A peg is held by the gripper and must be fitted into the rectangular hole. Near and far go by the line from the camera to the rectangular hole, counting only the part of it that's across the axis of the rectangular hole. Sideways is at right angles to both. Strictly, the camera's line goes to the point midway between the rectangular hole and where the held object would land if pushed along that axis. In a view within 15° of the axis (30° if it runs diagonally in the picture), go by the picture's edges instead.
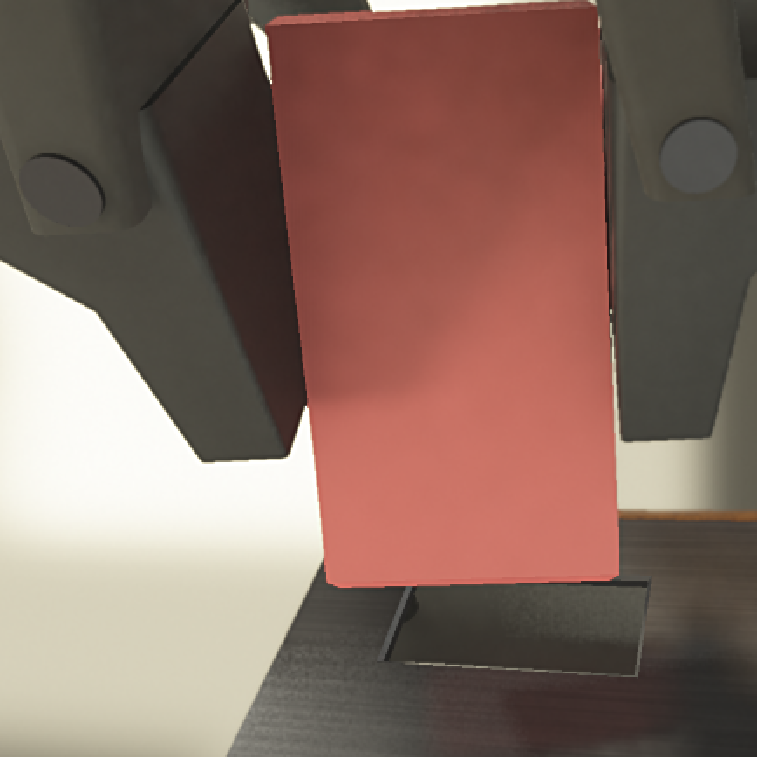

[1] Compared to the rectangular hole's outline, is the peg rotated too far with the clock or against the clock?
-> against

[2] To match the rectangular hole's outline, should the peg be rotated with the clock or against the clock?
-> with

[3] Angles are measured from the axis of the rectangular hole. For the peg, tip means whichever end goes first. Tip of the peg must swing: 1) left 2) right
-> 2

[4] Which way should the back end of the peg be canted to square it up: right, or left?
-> It should be canted left.

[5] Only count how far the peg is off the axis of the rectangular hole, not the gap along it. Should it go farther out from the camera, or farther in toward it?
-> Farther out from the camera, 3 mm.

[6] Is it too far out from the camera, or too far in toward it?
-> Too far in toward the camera, 3 mm.

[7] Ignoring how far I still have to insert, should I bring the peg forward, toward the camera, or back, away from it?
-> I should bring it back.

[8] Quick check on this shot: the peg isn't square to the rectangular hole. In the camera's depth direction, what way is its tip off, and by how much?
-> Toward the camera, 27°

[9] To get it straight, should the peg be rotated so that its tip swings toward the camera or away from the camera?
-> Away from the camera

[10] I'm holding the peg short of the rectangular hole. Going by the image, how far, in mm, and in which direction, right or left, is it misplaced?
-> 1 mm, left

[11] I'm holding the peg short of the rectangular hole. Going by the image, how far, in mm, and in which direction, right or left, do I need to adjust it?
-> 1 mm, right
